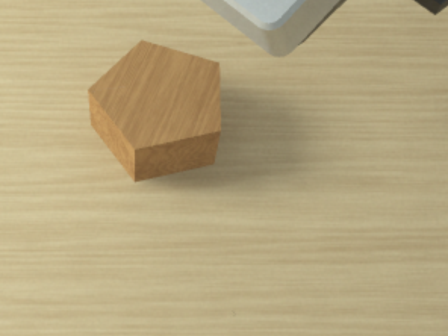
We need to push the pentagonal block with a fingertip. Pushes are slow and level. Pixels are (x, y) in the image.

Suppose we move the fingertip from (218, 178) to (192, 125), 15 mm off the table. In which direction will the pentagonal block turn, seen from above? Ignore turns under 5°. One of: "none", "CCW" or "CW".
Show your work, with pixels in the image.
In the image, it goes mostly up.
The center of mass is at (159, 111).
The push's line passes right of the center of mass.
Pushing up, right of the center of mass, turns it counterclockwise.
Answer: CCW
